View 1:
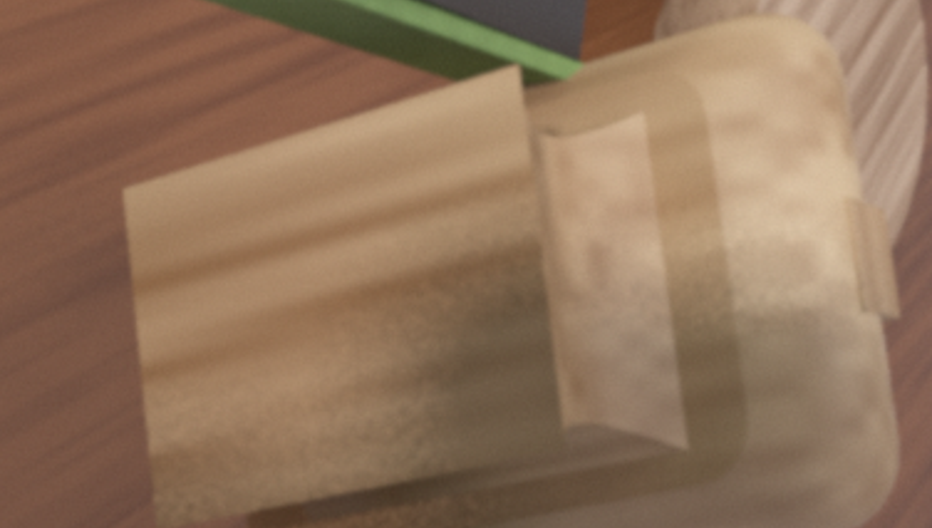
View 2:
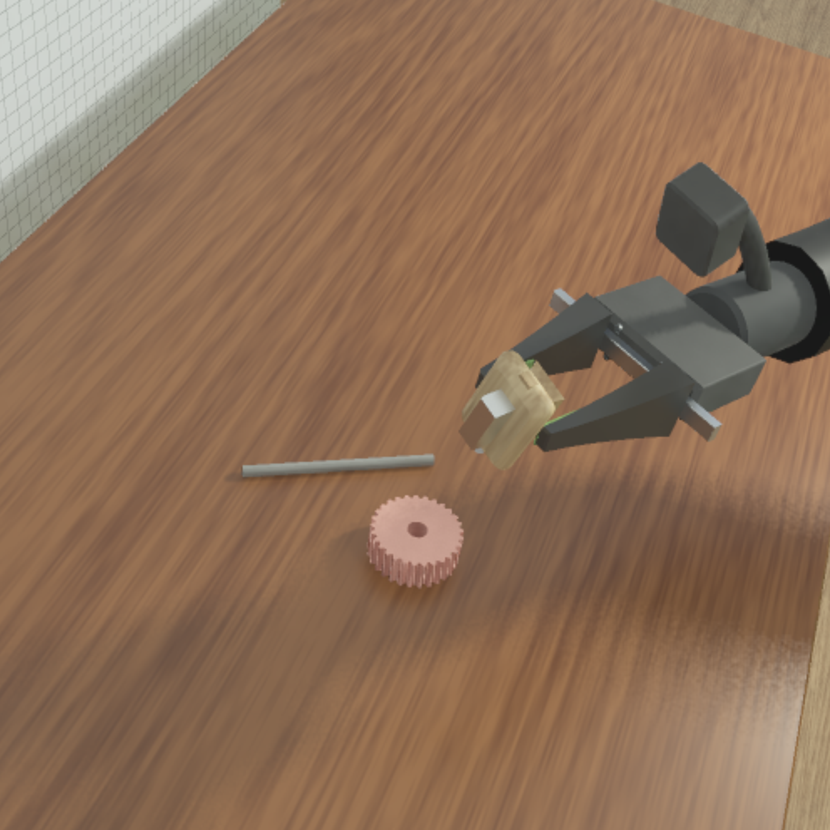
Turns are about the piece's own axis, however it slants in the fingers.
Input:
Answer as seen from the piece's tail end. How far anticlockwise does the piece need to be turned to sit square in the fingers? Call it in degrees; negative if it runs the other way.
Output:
-16
